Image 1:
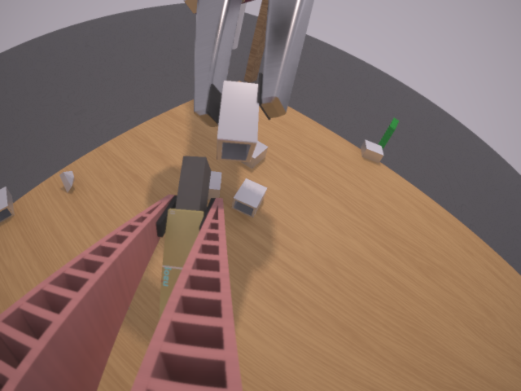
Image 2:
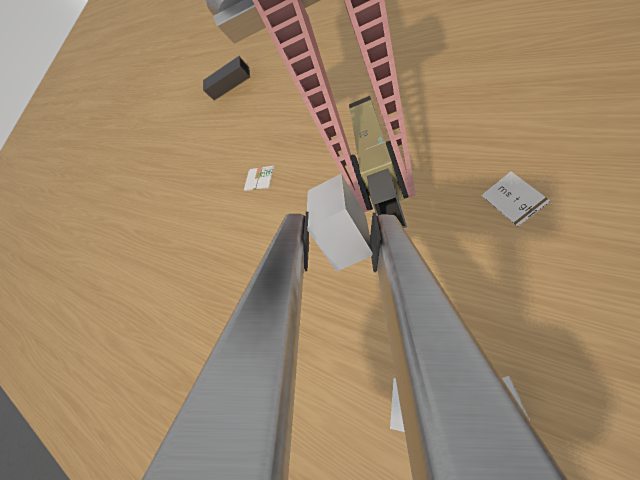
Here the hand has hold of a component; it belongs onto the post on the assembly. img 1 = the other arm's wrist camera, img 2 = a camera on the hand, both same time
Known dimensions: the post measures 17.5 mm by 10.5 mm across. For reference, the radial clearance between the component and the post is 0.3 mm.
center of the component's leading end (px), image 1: [235, 152]
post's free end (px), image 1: [198, 163]
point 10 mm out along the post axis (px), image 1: [200, 144]
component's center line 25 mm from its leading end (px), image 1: [239, 101]
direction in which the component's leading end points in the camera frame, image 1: [-0.03, 0.97, -0.23]
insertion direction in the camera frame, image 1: [-0.06, 0.96, -0.26]
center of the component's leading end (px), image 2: [337, 203]
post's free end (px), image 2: [390, 215]
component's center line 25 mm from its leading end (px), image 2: [340, 237]
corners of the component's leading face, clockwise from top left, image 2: [307, 190], [341, 173], [365, 215], [334, 230]
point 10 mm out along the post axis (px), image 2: [393, 228]
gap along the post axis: 1 mm
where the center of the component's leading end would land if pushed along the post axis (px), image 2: [337, 202]
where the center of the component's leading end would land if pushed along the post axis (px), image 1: [235, 153]

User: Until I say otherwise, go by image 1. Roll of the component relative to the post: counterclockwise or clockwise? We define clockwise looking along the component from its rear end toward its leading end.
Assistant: counterclockwise

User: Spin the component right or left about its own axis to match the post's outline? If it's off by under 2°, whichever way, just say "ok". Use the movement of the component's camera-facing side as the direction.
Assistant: left

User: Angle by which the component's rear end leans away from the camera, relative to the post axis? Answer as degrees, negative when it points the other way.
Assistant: -1

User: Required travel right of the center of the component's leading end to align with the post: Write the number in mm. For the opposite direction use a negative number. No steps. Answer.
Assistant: -16

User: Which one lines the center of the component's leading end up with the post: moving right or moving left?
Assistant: left

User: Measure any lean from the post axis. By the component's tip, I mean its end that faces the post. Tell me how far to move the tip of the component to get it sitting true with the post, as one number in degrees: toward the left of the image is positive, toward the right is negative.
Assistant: 2°

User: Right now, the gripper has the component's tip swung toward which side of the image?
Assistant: Right

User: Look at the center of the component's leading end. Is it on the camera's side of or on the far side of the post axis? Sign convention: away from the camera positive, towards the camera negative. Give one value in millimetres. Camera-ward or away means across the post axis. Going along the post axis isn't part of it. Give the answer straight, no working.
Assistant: -17

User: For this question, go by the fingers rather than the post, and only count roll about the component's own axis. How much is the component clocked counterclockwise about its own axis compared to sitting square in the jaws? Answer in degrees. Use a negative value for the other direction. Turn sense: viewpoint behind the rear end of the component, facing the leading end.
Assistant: 30
